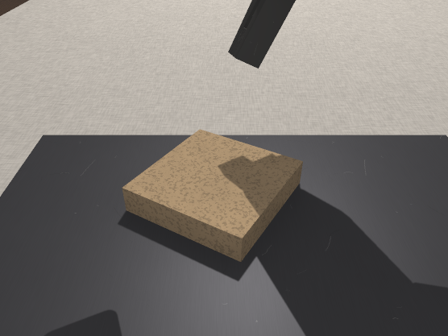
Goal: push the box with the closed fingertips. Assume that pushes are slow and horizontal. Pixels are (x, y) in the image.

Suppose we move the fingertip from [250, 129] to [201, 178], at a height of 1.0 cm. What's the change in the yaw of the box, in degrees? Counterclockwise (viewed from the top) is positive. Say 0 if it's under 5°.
22
